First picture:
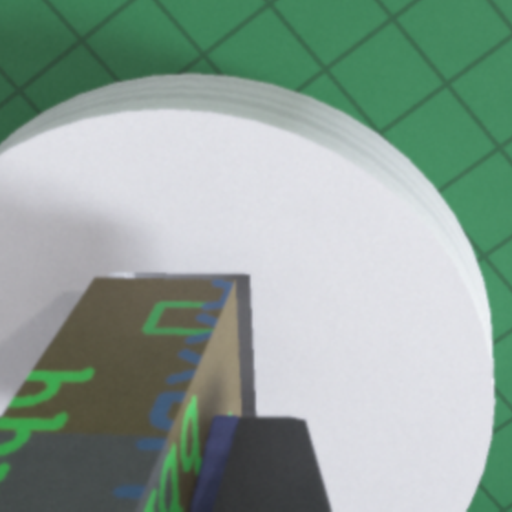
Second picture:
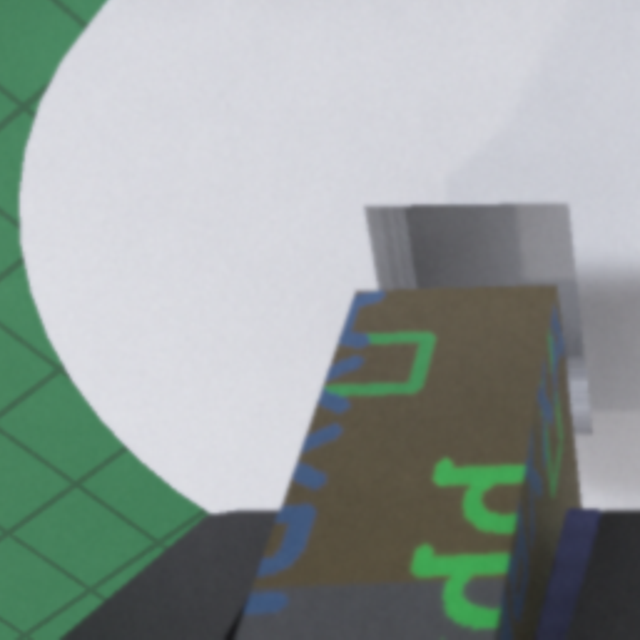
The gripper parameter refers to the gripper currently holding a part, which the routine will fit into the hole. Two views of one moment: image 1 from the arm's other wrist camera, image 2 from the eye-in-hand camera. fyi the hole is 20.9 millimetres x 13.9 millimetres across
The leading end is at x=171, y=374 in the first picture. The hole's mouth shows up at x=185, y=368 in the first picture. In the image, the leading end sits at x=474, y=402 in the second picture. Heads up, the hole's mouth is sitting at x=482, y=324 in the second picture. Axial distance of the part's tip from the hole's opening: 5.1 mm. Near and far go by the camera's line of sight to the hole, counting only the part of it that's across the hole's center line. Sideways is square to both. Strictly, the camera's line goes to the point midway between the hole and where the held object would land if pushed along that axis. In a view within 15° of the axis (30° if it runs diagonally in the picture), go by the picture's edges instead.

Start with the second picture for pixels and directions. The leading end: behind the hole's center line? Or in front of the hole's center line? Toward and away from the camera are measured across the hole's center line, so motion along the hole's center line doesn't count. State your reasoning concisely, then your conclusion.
The second picture: leading end at x=474, y=402, hole at x=482, y=324
The first picture: leading end at x=171, y=374, hole at x=185, y=368
Let g be the gap along the axis, d the offset away from the second picture's camera, and s the offset to the right in the second picture
s ≈ 0.8 mm
In the second picture it looks 5.2 mm out along the axis: 0.66 g + 0.75 d = 5.2
In the first picture it looks 1.0 mm out along the axis: 0.56 g - 0.82 d + 0.06 s = 1.0
Solving: g = 5.2 mm, d = 2.4 mm
Answer: behind
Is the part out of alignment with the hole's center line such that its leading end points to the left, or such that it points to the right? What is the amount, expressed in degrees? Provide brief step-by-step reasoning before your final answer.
Leading end at x=474, y=402
10 mm back along its center line: x=448, y=513
If it were straight, that would be at x=444, y=512
The difference has a component of 4.2 px to the right
At about 15.97 px/mm, that's 4.2 / 15.97 = 0.3 mm
Its rear end leans asin(0.3 / 10) = 2° that way, so its leading end points to the left
Answer: 2° left
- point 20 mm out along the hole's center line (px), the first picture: x=132, y=500
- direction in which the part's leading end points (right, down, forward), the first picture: [0.05, -0.26, 0.96]
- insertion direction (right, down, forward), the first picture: [0.02, -0.27, 0.96]
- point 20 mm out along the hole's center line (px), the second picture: x=422, y=544
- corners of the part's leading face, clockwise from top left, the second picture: x=355, y=289, x=557, y=283, x=582, y=505, x=396, y=512
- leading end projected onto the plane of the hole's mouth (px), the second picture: x=487, y=352
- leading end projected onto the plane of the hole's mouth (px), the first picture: x=183, y=345
